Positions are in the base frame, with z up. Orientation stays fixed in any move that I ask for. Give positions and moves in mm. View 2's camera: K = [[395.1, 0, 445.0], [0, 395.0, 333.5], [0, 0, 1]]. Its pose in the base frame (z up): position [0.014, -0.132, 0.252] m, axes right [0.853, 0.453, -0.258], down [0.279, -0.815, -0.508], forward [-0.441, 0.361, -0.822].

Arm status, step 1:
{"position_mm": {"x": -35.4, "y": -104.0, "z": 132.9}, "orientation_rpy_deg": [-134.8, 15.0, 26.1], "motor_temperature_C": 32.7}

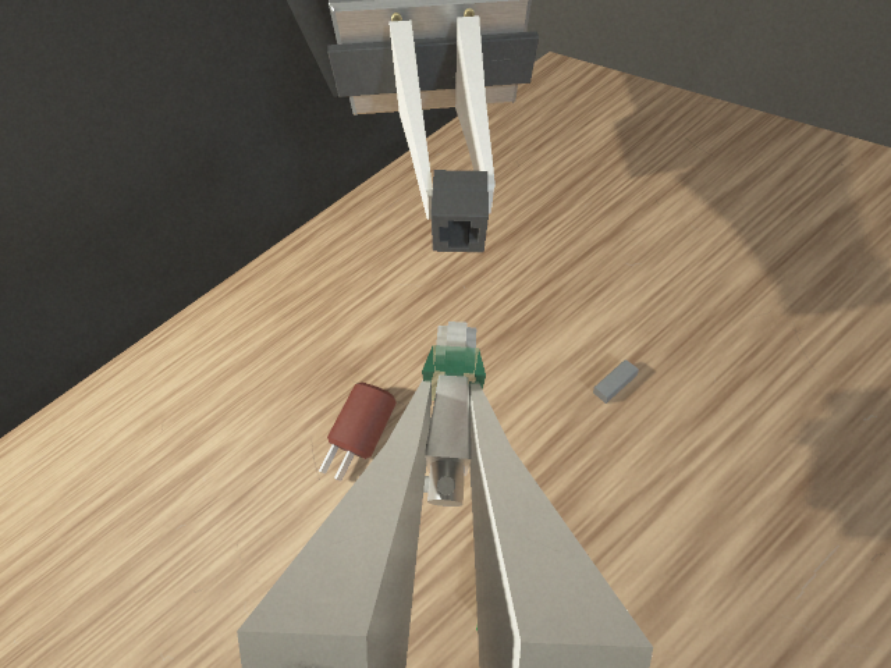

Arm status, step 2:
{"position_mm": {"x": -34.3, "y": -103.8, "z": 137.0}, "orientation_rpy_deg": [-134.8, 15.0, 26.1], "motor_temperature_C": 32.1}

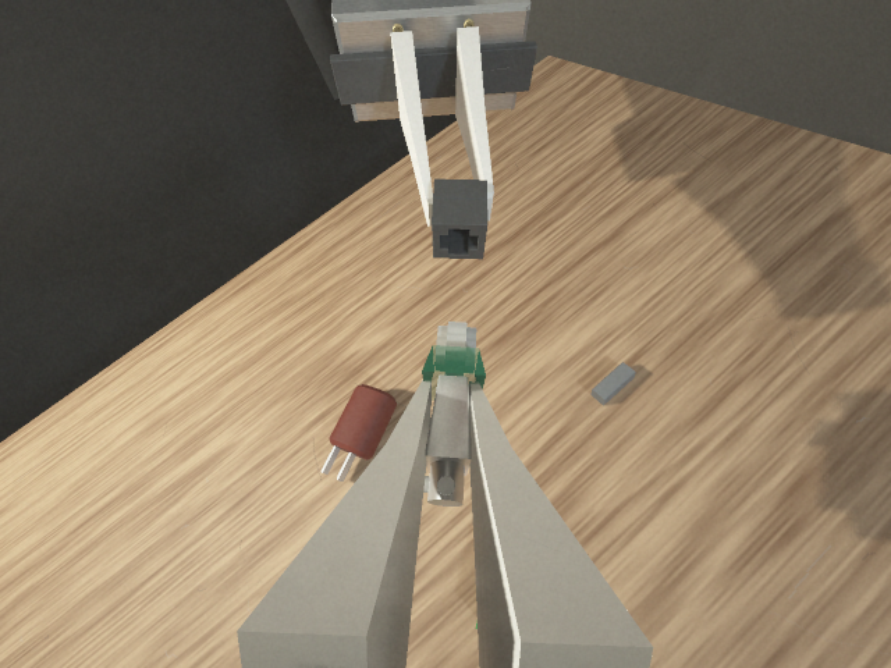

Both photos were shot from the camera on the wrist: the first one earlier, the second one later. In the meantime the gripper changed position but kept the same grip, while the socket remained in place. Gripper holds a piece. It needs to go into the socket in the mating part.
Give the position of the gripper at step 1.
{"x": -35.4, "y": -104.0, "z": 132.9}
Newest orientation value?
[-134.8, 15.0, 26.1]
